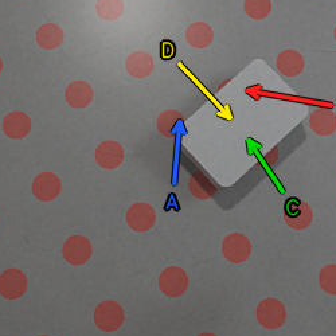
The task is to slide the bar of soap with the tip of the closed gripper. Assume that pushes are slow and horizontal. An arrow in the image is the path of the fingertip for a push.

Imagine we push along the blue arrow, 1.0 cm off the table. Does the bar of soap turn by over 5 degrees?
Yes
